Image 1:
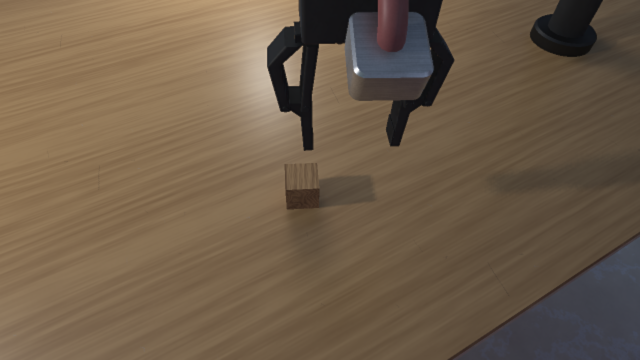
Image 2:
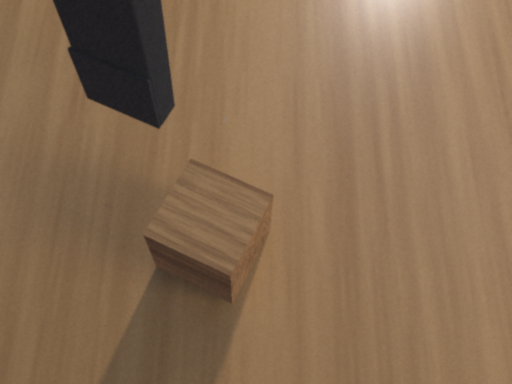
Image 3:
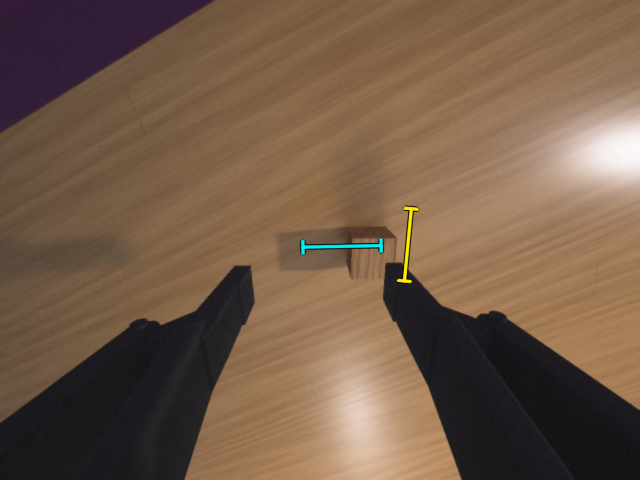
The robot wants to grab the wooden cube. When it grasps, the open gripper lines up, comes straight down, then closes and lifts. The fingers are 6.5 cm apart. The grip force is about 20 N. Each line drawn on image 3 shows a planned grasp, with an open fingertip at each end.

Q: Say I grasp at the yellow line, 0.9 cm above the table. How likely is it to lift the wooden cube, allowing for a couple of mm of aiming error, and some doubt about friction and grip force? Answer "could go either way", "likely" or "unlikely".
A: unlikely

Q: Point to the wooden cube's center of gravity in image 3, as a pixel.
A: (369, 251)
